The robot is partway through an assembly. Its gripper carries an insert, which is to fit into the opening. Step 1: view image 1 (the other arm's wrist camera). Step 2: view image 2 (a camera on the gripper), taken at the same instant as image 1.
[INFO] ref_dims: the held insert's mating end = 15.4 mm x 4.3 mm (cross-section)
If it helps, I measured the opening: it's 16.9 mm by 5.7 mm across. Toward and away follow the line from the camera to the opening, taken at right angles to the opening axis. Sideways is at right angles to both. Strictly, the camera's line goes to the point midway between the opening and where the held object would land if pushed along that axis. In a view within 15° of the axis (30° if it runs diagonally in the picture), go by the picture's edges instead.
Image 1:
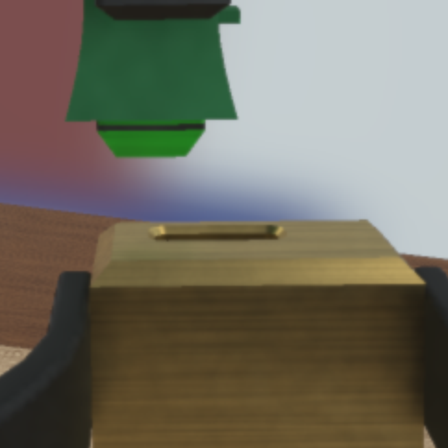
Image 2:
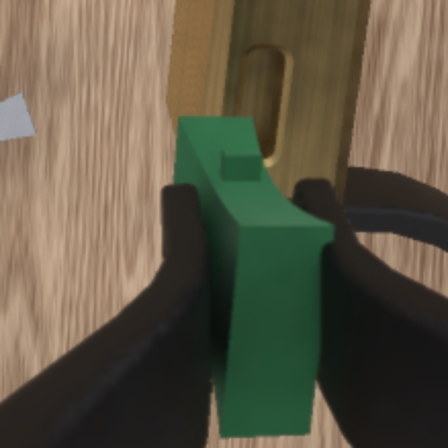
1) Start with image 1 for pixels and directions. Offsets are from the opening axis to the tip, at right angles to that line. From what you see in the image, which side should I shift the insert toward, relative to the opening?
The right
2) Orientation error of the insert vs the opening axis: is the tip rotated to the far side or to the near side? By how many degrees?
Far side, 5°
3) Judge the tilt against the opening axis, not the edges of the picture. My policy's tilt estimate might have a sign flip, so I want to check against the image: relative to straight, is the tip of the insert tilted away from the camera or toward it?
The tip is tilted away from the camera.
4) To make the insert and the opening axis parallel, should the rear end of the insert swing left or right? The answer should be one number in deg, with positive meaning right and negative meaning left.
0
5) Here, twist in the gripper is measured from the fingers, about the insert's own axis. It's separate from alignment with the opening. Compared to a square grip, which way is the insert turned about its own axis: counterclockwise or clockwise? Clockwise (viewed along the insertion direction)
Clockwise
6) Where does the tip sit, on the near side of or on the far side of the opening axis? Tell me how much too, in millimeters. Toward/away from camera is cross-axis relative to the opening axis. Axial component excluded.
Far side, 9.3 mm
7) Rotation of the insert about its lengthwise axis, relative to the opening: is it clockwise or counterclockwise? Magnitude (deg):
Counterclockwise, 1°
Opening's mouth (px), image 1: (216, 232)
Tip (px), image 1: (151, 154)
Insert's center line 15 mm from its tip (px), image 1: (150, 52)
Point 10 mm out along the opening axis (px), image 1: (216, 159)
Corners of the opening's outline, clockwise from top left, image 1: (153, 227), (276, 226), (282, 237), (154, 239)
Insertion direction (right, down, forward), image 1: [0.01, 1.00, 0.08]
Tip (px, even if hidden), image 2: (197, 183)
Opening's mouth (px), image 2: (262, 106)
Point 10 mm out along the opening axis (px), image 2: (274, 130)
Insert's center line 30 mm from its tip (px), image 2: (253, 289)
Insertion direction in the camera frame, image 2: [-0.08, -0.21, 0.98]
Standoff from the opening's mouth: 8.9 mm
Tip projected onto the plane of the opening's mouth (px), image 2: (190, 159)
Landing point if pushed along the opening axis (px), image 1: (151, 215)
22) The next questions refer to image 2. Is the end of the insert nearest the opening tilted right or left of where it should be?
left
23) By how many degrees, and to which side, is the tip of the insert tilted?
5° to the left
